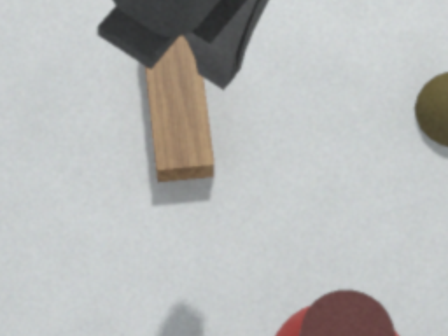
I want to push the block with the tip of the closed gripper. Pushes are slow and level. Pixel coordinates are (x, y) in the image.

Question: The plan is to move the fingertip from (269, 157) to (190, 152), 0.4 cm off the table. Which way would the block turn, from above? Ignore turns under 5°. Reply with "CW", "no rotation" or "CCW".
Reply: CW

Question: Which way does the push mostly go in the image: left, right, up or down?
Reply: left
